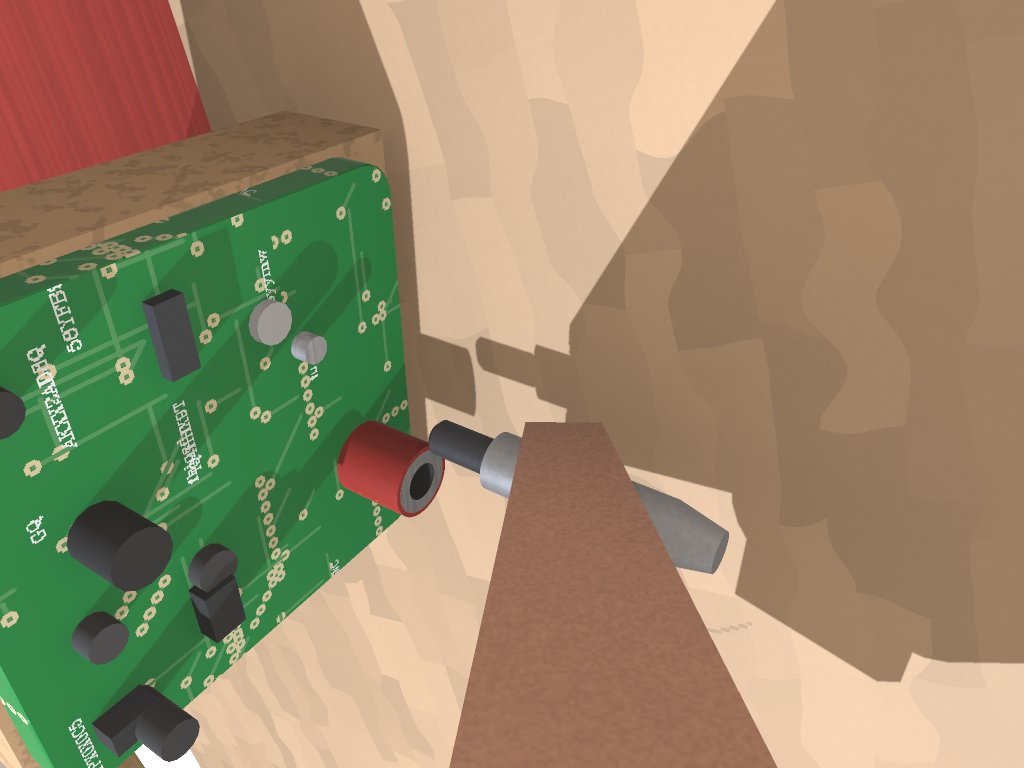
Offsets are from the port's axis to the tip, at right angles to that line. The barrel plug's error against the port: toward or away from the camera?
Toward

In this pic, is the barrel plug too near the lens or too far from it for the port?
Too near

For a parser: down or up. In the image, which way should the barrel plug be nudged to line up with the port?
down

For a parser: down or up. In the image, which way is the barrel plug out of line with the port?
up
